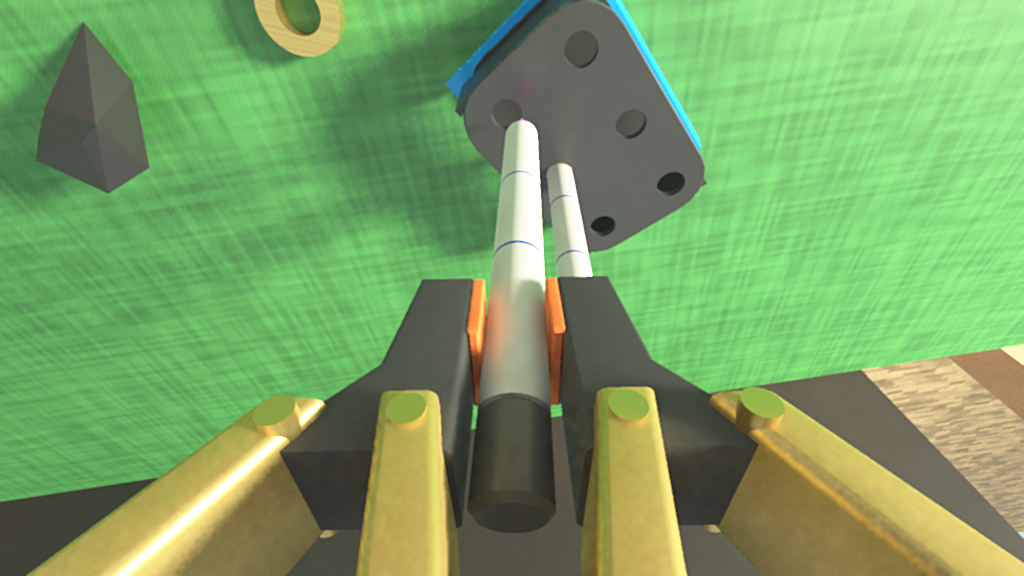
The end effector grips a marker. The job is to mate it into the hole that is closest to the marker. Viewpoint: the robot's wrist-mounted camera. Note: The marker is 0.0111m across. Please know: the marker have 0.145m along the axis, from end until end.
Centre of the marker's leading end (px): [521, 119]
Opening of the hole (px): [506, 114]
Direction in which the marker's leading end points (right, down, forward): [0.03, -0.64, 0.76]
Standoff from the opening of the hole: 5.6 mm
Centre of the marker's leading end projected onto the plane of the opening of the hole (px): [521, 113]
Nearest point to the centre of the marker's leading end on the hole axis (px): [506, 120]

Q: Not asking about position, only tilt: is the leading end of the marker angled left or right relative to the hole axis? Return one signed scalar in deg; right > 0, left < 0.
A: 1

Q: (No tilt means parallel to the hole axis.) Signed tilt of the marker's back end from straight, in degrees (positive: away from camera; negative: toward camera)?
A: -4°

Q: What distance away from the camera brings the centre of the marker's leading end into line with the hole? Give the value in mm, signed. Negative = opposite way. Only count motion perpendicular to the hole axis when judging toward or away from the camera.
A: 0.4
